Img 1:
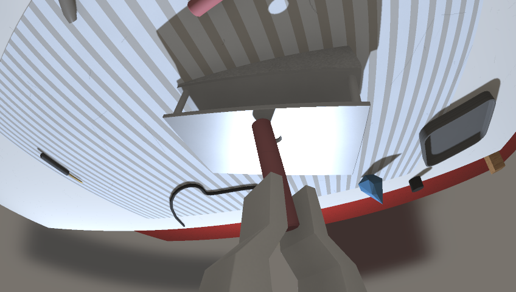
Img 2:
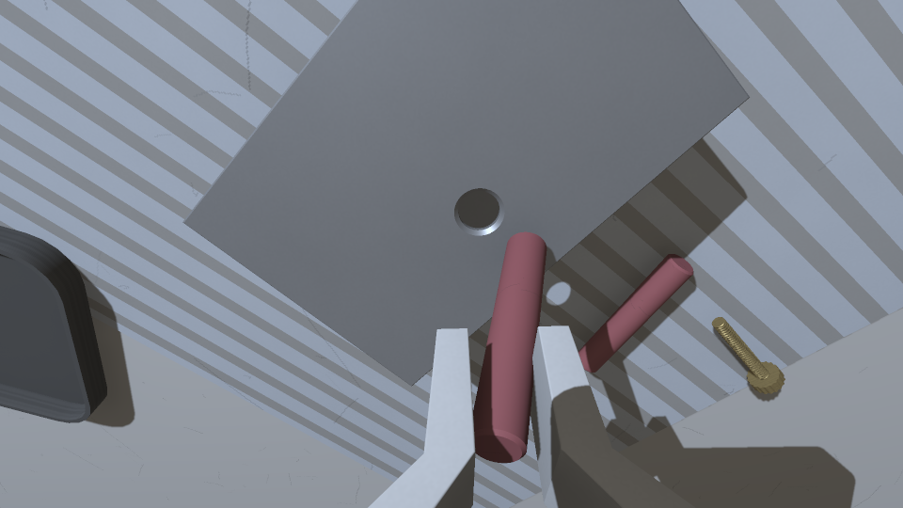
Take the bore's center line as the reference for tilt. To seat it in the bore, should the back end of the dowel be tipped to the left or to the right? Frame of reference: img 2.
right

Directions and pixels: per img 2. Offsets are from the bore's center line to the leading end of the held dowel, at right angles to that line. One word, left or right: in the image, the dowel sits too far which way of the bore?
right

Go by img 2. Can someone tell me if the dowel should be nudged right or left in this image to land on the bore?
It should be nudged left.

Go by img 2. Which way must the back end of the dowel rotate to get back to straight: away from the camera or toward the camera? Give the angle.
Toward the camera, 9°

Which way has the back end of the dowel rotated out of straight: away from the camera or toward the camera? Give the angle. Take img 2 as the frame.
Away from the camera, 9°

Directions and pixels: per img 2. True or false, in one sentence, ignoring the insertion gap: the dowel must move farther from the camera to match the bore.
False, it must not move farther from the camera.

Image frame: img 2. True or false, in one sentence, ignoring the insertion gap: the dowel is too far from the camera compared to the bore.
True, it is too far from the camera.
